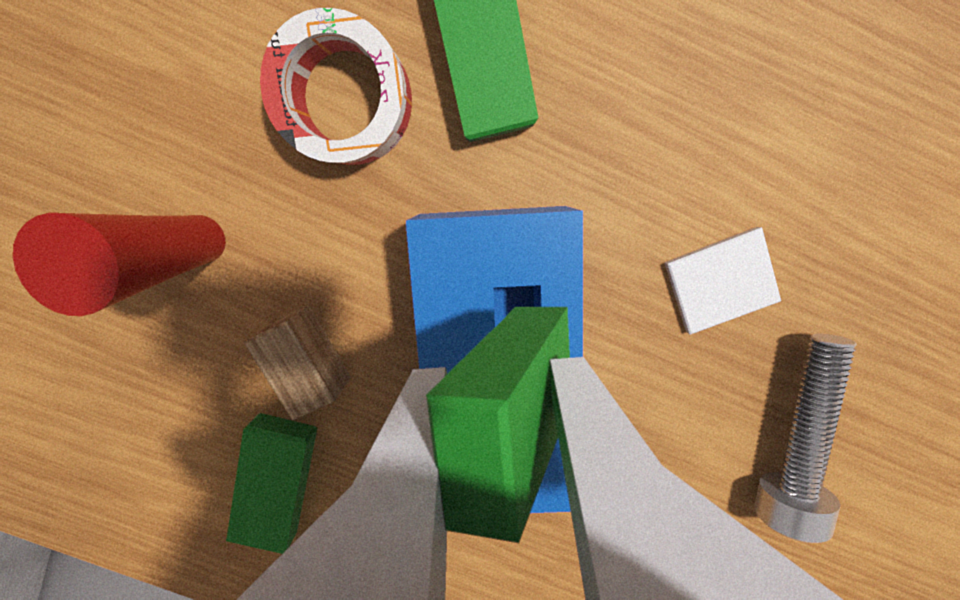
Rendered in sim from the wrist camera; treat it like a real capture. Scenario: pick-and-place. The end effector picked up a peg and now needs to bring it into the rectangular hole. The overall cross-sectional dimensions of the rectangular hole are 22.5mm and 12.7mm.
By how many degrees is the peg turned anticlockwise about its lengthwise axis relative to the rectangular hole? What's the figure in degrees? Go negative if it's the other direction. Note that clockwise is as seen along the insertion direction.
2.1
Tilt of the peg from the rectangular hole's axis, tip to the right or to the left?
Right
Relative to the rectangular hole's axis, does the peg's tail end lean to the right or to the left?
Left
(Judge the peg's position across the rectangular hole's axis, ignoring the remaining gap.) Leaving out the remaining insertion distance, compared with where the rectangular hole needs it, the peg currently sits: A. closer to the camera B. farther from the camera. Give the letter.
A
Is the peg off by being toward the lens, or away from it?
Toward the lens, 0.7 mm.
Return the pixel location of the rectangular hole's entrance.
[518, 326]
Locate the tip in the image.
[545, 351]
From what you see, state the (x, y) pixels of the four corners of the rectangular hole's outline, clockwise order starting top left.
[493, 287], [541, 284], [542, 364], [497, 366]
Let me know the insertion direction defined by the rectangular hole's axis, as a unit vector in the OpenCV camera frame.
[0.01, -0.25, 0.97]
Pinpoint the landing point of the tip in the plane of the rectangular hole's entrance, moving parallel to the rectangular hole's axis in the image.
[533, 319]
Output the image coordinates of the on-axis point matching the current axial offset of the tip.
[526, 360]
